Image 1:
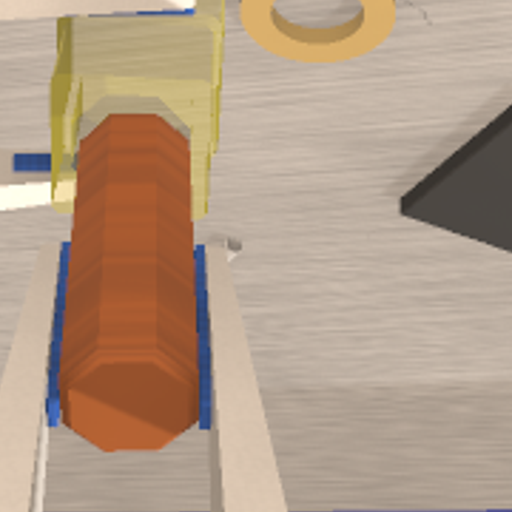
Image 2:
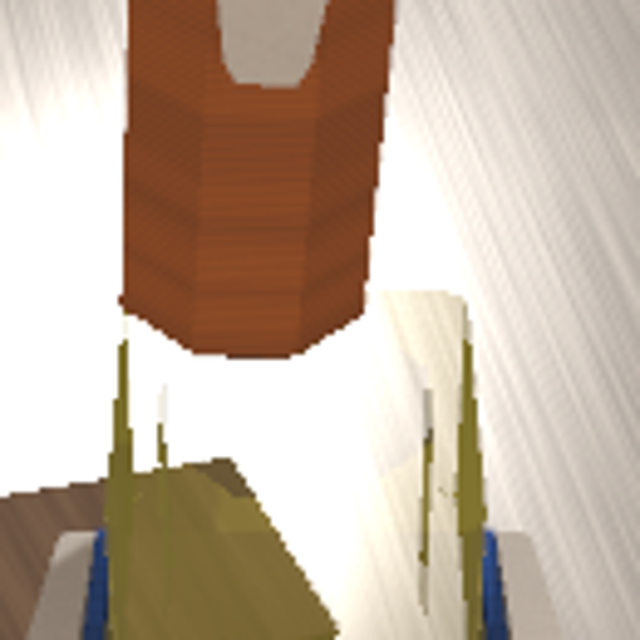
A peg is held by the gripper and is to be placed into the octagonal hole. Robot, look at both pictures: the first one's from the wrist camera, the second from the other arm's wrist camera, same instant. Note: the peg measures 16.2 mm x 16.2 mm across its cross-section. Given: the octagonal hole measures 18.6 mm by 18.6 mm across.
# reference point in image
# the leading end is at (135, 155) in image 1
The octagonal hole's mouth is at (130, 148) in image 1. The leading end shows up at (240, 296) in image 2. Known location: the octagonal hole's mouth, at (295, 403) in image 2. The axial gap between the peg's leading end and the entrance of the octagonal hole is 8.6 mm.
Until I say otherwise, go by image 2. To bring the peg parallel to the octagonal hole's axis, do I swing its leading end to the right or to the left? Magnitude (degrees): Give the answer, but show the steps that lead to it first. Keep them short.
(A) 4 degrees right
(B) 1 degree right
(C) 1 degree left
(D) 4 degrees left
Leading end at (240, 296)
10 mm back along its center line: (248, 171)
If it were straight, that would be at (237, 175)
The difference has a component of 10.5 px to the right
At about 15.46 px/mm, that's 10.5 / 15.46 = 0.7 mm
Its rear end leans asin(0.7 / 10) = 4° that way, so its leading end points to the left
Answer: A
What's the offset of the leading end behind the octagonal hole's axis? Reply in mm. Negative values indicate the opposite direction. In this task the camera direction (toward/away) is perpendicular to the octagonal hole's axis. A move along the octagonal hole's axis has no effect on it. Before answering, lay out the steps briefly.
Image 2: leading end at (240, 296), octagonal hole at (295, 403)
Image 1: leading end at (135, 155), octagonal hole at (130, 148)
Let g be the gap along the axis, d the offset away from image 2's camera, and s the offset to the right in image 2
s ≈ -3.7 mm
In image 2 it looks 7.2 mm out along the axis: 0.75 g + 0.66 d + 0.01 s = 7.2
In image 1 it looks 0.8 mm across the axis (right is positive): 0.99 d + 0.11 s = 0.8
Solving: g = 8.6 mm, d = 1.2 mm
Answer: 1.2
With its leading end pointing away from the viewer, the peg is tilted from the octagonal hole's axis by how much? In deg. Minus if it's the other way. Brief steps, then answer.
Leading end at (240, 296)
10 mm back along its center line: (248, 171)
If it were straight, that would be at (237, 175)
The difference has a component of 4.4 px away from the viewer
At about 9.01 px/mm, that's 4.4 / 9.01 = 0.5 mm
Its rear end leans asin(0.5 / 10) = 3° that way, so its leading end points toward the viewer
Answer: -3
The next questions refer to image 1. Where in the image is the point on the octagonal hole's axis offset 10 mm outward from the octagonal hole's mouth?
(126, 181)
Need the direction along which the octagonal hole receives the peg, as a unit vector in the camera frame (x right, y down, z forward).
[0.04, -0.45, 0.89]
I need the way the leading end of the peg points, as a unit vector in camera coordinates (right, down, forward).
[-0.01, -0.51, 0.86]
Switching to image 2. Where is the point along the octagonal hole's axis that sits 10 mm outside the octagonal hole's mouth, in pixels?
(295, 290)
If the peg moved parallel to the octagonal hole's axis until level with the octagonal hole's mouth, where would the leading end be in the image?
(241, 392)
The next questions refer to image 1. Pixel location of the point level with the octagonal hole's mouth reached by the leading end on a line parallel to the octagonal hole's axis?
(138, 128)
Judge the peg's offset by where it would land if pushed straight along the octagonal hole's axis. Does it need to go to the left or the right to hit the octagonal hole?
left
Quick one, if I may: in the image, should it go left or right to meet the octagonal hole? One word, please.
left
